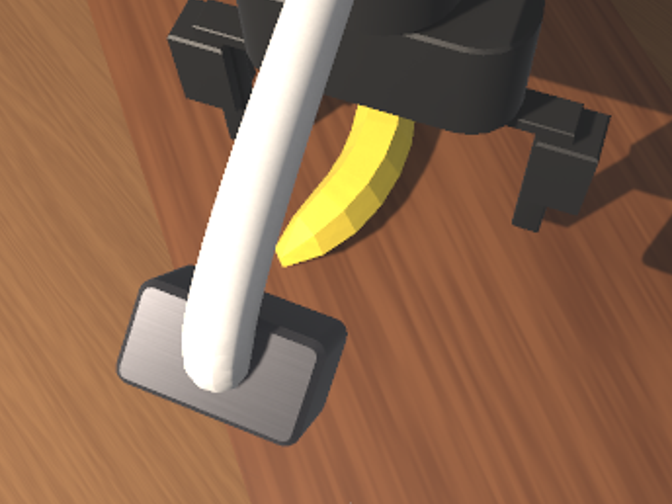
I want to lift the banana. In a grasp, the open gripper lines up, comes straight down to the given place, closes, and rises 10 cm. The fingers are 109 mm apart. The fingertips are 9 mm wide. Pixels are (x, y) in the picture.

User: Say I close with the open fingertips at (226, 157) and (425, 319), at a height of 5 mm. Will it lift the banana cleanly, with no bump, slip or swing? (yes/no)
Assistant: yes
